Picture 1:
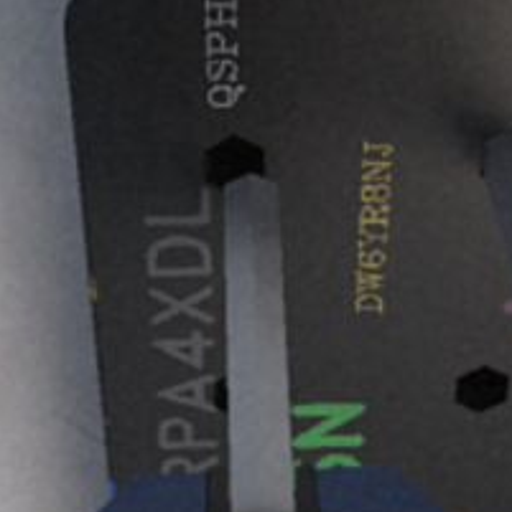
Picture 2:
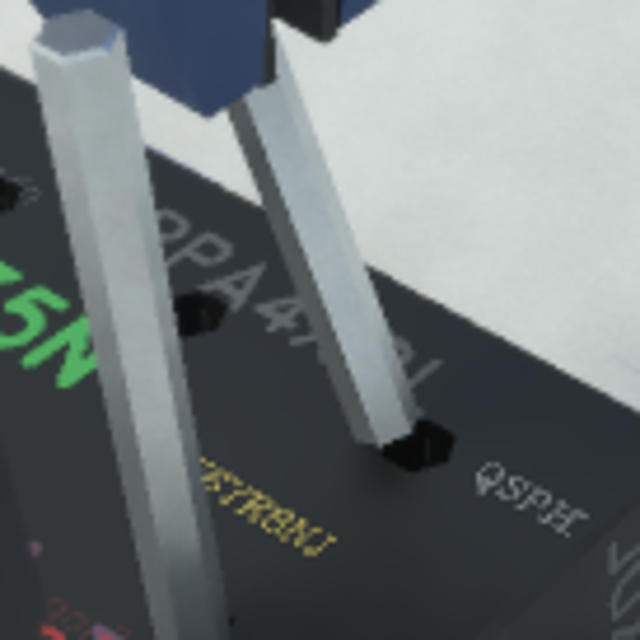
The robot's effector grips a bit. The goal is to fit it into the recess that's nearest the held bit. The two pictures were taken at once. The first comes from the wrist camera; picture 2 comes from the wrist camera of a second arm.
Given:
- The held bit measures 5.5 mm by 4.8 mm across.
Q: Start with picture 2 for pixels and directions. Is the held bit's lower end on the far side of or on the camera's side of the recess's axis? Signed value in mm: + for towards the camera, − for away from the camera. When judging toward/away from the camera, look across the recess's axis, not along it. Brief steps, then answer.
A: Picture 2: tip at (388, 429), recess at (419, 445)
Picture 1: tip at (251, 192), recess at (235, 165)
Let g be the gap along the axis, d the offset away from picture 2's camera, and s the offset to the right in picture 2
s ≈ -2.3 mm
In picture 2 it looks 1.5 mm out along the axis: 0.71 g + 0.7 d + 0.01 s = 1.5
In picture 1 it looks 1.4 mm across the axis (right is positive): -0.69 d - 0.72 s = 1.4
Solving: g = 1.8 mm, d = 0.4 mm
Answer: -0.4
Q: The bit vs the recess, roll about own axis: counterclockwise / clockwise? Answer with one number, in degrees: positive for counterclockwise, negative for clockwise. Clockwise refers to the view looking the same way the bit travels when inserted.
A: 1
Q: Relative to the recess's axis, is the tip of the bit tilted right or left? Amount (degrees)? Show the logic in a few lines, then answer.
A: Tip at (388, 429)
20 mm back along its center line: (305, 212)
If it were straight, that would be at (368, 234)
The difference has a component of 60.8 px left
At about 13.61 px/mm, that's 60.8 / 13.61 = 4.5 mm
Its back end leans asin(4.5 / 20) = 13° that way, so its tip points right
Answer: Right, 13°
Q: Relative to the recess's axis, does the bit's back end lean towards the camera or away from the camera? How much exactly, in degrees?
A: Away, 13°
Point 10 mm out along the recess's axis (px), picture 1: (236, 220)
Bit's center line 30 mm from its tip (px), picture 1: (261, 472)
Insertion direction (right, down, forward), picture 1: [0.01, -0.65, 0.76]
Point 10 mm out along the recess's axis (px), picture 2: (410, 352)
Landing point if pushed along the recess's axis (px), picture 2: (390, 445)
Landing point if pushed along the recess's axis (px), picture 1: (250, 183)
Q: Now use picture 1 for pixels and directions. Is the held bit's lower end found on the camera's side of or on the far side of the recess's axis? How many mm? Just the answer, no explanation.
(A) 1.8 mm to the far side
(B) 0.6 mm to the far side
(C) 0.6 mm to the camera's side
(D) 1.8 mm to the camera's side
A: A
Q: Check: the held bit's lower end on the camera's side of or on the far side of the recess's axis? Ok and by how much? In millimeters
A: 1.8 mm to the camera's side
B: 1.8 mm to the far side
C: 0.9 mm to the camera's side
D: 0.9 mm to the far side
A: B
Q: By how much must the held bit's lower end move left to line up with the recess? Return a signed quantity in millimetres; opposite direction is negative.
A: 1.4
